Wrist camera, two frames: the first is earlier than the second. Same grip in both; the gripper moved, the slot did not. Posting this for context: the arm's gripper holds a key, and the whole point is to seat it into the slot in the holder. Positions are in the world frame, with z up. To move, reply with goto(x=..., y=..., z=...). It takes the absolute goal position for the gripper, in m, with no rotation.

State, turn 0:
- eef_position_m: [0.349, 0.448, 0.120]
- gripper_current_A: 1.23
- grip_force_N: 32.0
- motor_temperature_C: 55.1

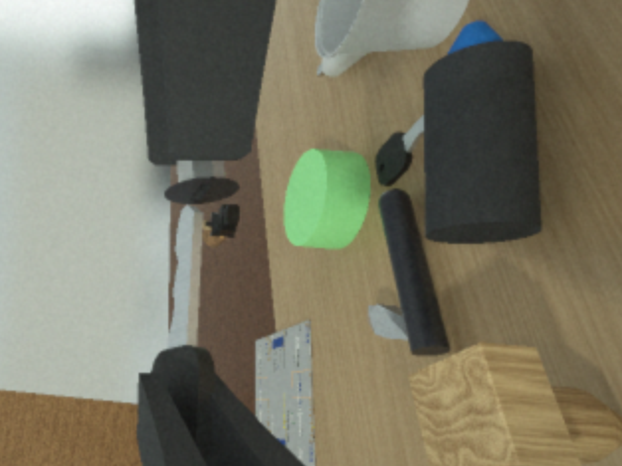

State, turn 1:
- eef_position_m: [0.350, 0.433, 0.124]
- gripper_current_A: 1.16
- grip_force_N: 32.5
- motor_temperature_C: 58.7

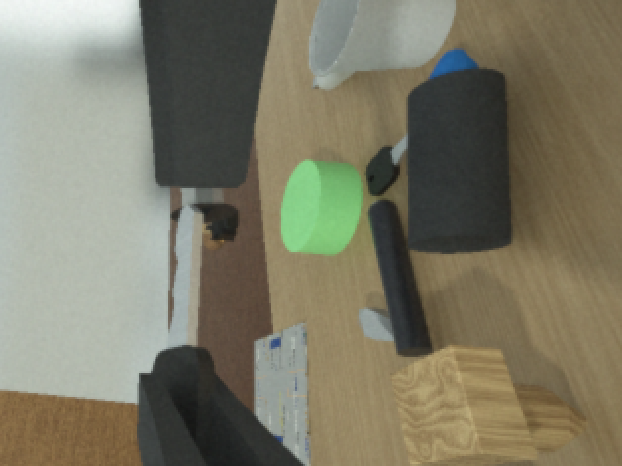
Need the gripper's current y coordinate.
0.433 m

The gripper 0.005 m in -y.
goto(x=0.350, y=0.428, z=0.124)

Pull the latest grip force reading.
32.5 N
